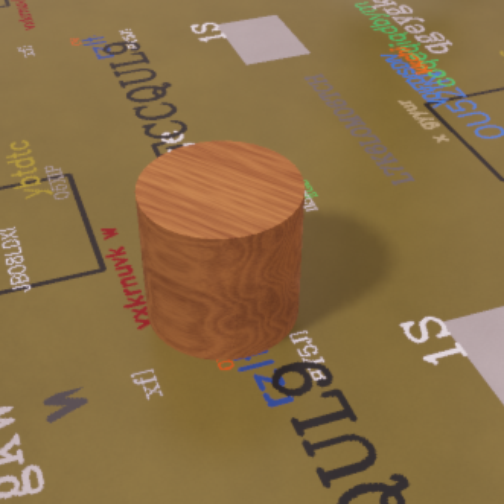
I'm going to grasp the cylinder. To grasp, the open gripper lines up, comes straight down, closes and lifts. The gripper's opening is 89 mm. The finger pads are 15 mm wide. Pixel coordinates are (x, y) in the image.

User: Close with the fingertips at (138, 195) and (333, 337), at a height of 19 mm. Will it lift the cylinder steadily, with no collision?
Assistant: Yes.
